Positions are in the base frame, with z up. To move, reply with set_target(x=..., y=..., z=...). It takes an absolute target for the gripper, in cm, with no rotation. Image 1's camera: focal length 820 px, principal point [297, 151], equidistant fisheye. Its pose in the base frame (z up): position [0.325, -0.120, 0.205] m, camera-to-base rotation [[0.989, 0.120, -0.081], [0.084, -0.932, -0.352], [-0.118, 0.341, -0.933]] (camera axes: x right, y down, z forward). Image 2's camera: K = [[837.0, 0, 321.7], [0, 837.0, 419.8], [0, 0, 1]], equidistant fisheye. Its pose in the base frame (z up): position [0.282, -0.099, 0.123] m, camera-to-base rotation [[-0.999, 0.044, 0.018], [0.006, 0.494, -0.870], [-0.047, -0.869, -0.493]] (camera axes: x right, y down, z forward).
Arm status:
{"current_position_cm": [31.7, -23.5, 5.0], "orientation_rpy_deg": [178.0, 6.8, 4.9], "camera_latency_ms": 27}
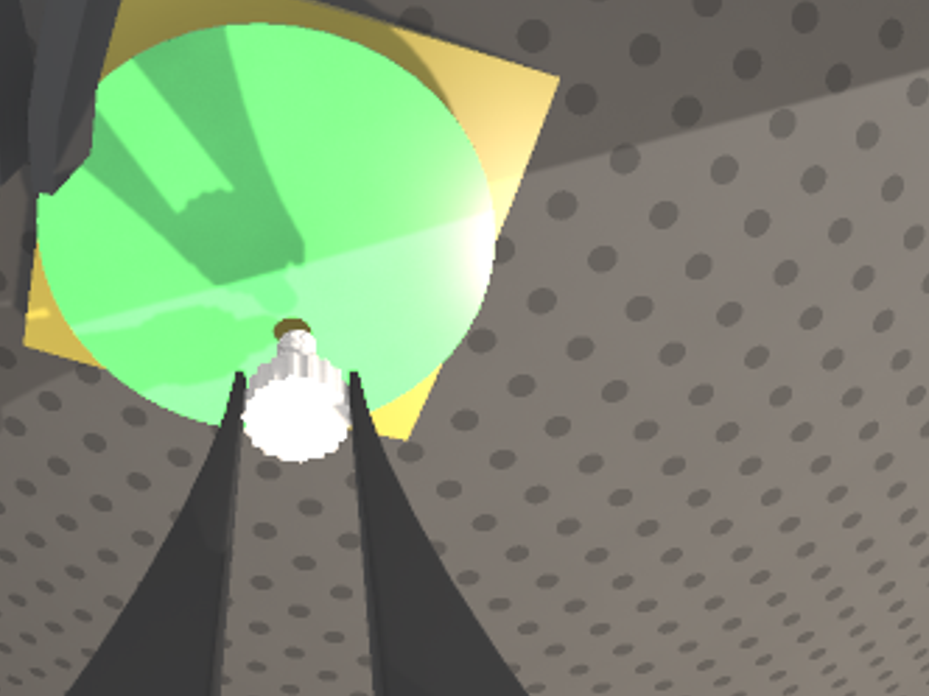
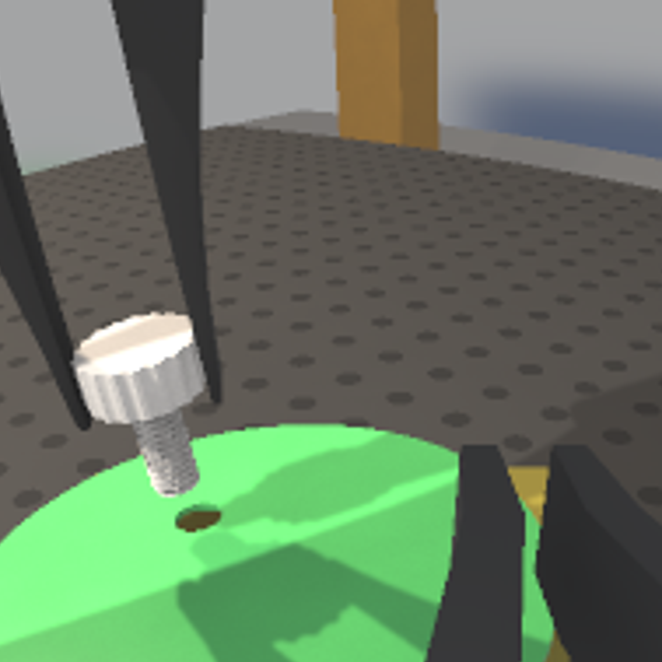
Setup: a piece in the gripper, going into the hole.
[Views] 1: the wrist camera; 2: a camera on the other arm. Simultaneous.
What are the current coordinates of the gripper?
[31.7, -23.5, 5.0]

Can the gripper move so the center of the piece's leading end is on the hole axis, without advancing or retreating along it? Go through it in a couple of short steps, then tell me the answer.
Now at [31.7, -23.5, 5.0]
Move by [-0.1, -0.4, 0.0]
x: 31.7 - 0.1 = 31.6
y: -23.5 - 0.4 = -23.9
z: 5.0 + 0.0 = 5.0
Answer: set_target(x=31.6, y=-23.9, z=5.0)

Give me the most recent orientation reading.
[178.0, 6.8, 4.9]
